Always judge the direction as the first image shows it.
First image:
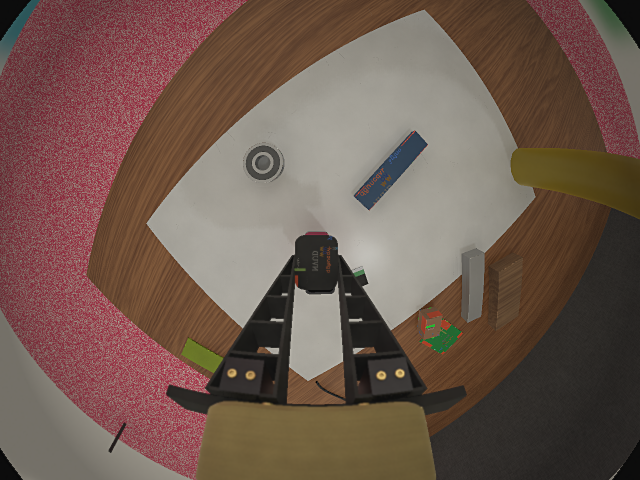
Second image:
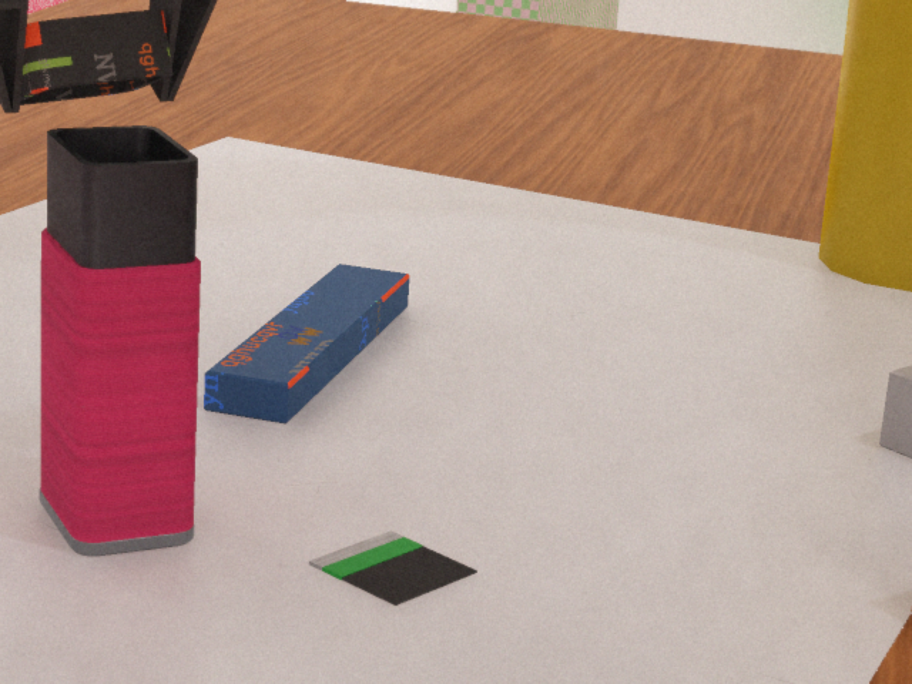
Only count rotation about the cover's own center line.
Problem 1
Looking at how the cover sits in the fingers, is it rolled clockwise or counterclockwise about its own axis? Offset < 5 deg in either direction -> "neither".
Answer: neither
